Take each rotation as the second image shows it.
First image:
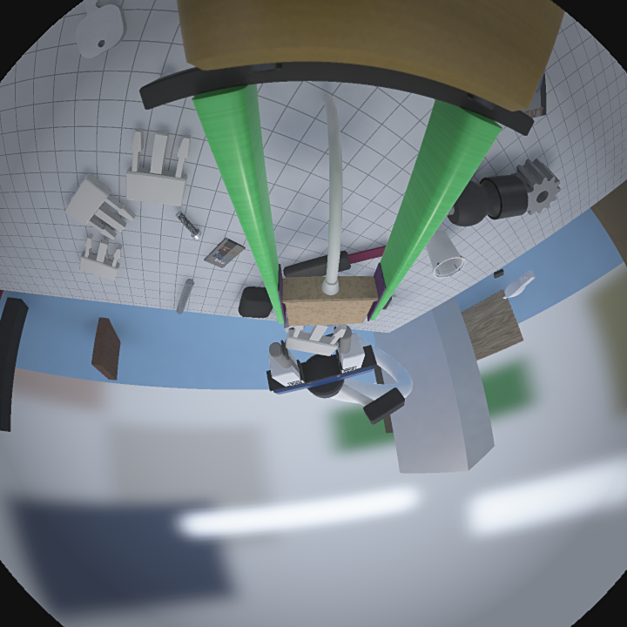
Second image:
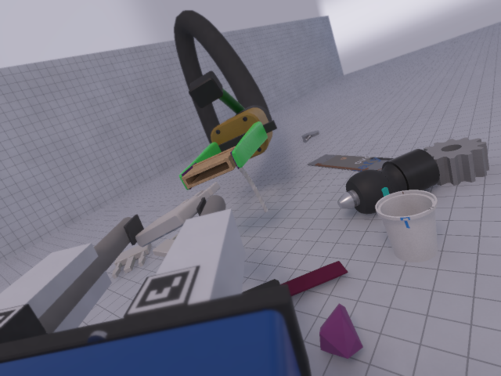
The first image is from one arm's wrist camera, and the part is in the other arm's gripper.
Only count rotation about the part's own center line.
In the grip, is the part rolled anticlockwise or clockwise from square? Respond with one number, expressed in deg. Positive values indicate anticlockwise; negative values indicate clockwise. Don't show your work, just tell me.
19.1
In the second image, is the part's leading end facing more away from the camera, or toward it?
Away
